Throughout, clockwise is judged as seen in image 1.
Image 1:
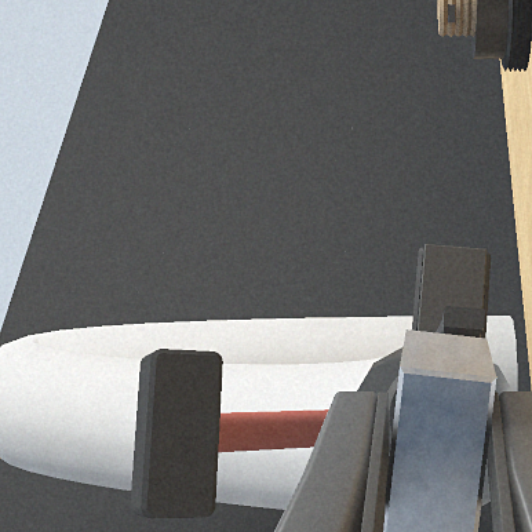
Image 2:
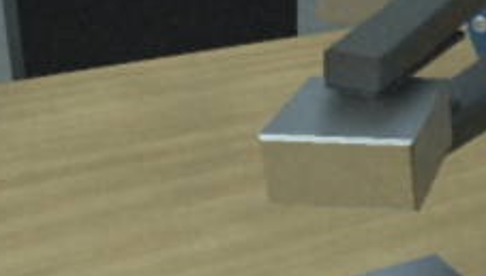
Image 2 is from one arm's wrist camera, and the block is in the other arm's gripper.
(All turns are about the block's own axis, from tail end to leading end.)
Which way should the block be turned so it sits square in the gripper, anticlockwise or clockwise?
anticlockwise

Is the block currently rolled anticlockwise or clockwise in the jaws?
clockwise
